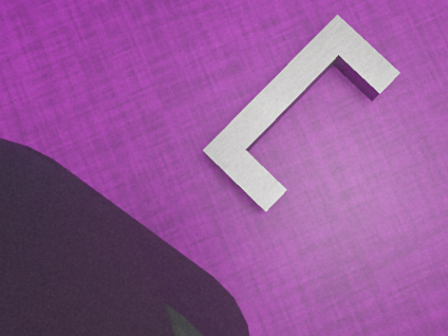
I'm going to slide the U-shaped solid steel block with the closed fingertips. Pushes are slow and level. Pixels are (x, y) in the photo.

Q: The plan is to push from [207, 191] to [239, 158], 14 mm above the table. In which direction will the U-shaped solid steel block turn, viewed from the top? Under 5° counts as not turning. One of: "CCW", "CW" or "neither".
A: neither
